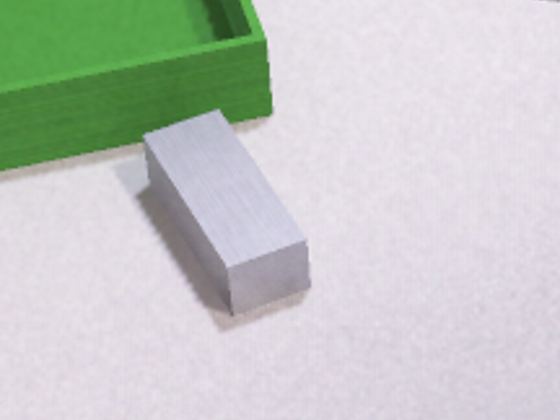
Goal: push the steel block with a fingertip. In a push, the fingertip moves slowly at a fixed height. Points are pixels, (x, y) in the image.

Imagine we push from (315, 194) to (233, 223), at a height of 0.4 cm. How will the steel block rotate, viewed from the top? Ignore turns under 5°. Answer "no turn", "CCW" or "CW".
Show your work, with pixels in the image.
In the image, it goes mostly left.
The center of mass is at (225, 210). Projected to the push's height, it's at (227, 226).
The push's line passes through the center of mass.
Pushing left, through the center of mass, slides it with almost no turn.
Answer: no turn
